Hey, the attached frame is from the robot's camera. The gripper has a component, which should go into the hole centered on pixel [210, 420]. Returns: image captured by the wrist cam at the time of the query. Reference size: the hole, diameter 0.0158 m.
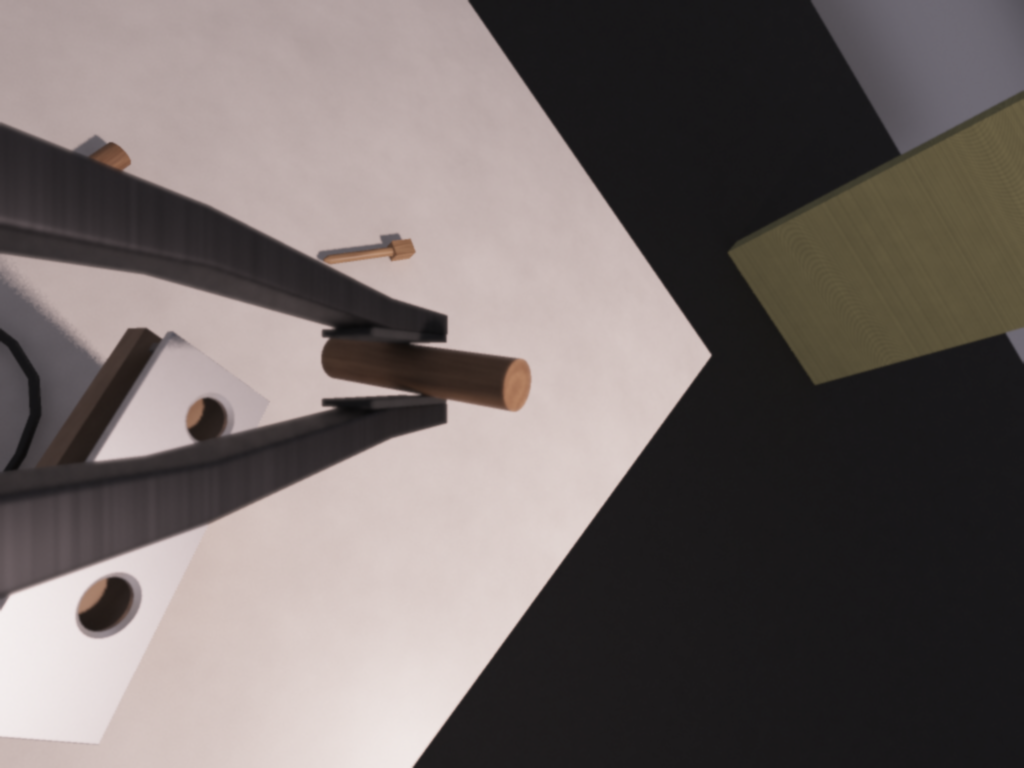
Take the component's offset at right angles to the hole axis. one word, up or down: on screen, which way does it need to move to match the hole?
down
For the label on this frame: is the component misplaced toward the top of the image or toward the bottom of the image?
Top
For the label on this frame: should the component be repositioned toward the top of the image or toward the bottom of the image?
Bottom
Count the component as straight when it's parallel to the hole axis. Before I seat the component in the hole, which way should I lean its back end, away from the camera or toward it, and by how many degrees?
Away from the camera, by 2.8 degrees.
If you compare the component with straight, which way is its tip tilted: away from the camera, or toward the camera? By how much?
Away from the camera, 2.8 degrees
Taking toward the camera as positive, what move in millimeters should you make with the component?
12.7 mm
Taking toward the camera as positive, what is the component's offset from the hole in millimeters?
-12.7 mm
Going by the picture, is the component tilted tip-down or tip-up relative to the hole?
tip-up
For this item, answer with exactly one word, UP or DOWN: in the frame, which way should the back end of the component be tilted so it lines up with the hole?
UP
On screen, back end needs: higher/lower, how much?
Higher, 7.1°
